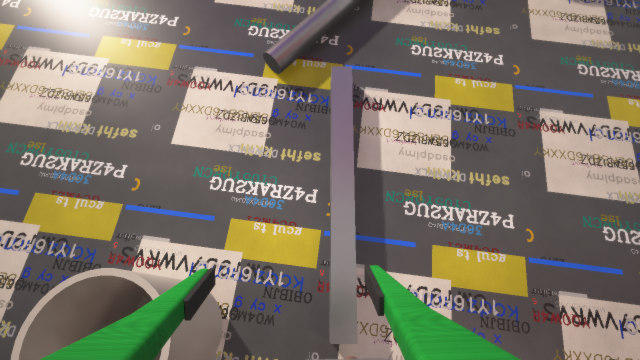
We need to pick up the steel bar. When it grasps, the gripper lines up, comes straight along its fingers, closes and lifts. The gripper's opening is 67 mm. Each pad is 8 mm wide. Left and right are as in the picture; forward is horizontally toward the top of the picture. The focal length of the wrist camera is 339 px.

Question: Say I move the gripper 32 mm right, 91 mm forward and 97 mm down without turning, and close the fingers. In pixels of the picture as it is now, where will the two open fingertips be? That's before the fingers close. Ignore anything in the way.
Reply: (299, 167) and (381, 166)

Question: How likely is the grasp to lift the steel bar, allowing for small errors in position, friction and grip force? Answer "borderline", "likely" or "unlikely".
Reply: likely

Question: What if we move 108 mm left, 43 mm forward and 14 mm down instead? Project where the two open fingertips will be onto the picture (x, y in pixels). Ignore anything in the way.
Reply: (24, 192) and (153, 191)
